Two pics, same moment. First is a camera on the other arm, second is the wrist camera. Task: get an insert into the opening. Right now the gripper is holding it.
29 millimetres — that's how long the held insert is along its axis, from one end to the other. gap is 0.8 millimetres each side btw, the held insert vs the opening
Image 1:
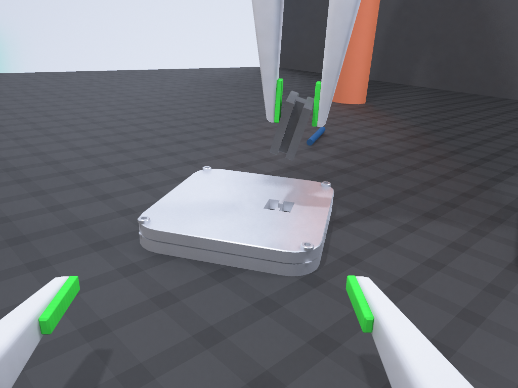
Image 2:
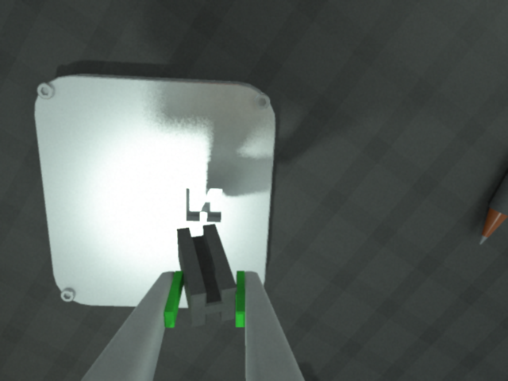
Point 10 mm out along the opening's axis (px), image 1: [280, 187]
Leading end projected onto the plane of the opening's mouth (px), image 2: [203, 206]
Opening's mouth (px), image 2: [203, 205]
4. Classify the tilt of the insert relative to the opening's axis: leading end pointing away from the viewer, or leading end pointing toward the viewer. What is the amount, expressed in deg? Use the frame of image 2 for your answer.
Toward, 11 degrees
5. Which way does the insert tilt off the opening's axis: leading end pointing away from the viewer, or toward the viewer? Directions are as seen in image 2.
Toward
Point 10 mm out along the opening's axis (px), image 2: [201, 215]
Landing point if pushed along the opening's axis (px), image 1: [279, 205]
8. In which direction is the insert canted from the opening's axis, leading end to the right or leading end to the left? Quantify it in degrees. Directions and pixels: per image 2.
Left, 18 degrees
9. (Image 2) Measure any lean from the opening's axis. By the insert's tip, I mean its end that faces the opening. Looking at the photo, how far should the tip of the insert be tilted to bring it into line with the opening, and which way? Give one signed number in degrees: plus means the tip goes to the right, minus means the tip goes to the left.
18°
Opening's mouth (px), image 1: [279, 205]
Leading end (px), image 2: [196, 239]
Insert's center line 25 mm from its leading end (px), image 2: [211, 298]
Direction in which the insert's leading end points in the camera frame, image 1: [-0.25, 0.75, 0.61]
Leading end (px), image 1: [283, 151]
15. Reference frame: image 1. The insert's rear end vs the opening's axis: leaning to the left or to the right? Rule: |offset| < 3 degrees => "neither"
Right
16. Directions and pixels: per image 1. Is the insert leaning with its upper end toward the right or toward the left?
Its upper end is leaning toward the right.
